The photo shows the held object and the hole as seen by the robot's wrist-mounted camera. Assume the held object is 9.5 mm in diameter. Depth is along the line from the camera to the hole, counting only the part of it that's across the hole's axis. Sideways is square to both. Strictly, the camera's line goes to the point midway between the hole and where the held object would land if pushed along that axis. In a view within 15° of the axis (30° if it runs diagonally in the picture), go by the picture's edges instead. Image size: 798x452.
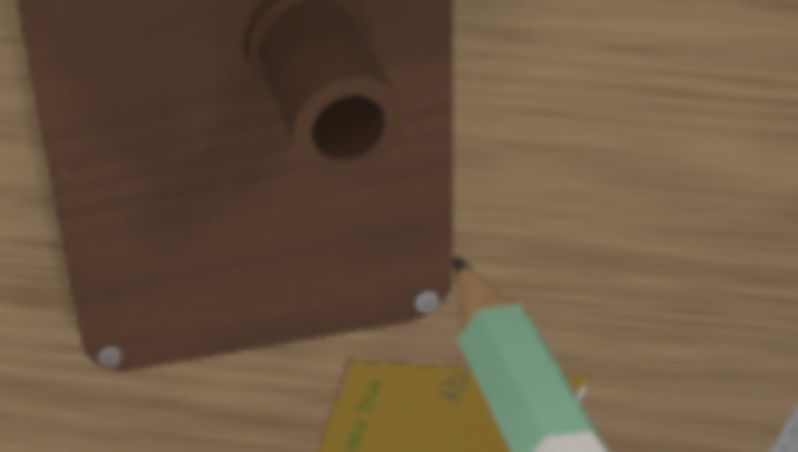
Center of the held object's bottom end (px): x=457, y=259
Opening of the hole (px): x=348, y=128
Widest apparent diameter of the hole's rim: 77 px
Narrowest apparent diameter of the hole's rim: 61 px
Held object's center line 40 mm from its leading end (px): x=552, y=437
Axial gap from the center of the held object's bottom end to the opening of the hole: 46.1 mm
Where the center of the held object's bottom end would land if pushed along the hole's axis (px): x=380, y=116
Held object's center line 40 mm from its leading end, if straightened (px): x=550, y=435
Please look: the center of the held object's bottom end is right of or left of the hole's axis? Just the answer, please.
Right
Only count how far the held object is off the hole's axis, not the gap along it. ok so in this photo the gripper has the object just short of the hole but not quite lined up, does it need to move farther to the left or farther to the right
farther to the left
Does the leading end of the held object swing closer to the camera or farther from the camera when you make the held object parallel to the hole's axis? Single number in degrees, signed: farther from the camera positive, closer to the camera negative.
+1
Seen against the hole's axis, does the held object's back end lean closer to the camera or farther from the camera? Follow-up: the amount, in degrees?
Farther, 1°
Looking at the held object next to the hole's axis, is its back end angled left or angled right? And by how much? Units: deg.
0°
